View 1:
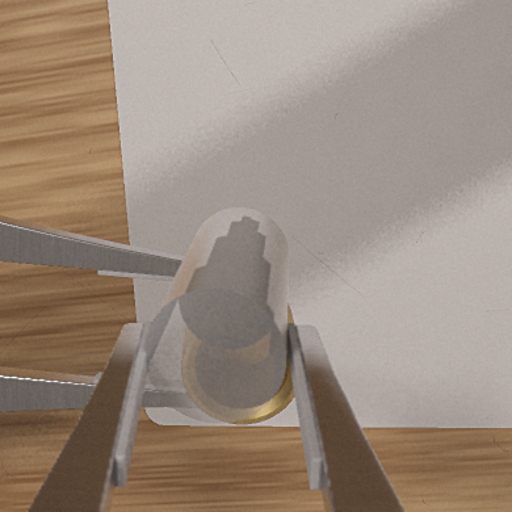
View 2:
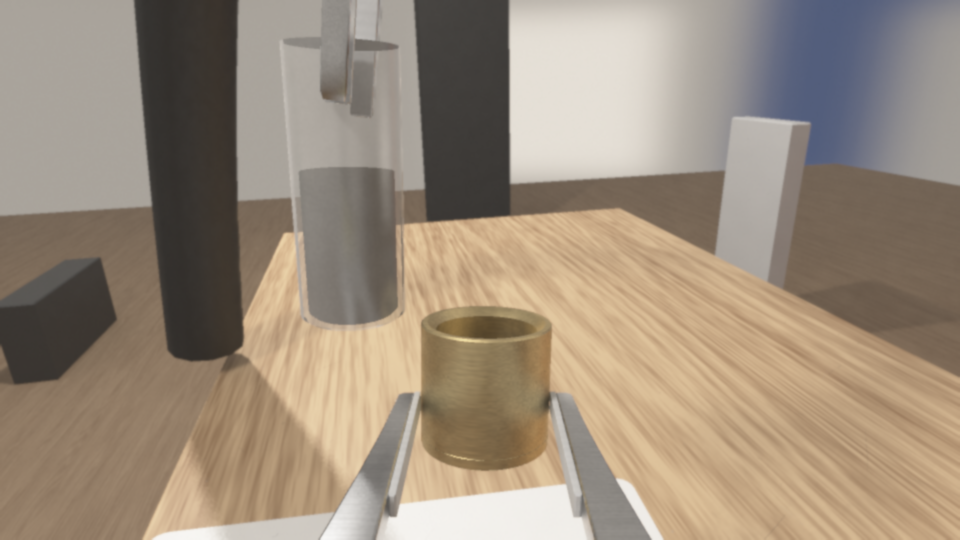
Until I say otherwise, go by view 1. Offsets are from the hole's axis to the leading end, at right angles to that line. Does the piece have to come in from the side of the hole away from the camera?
No
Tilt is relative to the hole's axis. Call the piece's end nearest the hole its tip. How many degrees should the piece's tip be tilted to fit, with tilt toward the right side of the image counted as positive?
-6°
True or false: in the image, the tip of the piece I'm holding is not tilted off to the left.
True
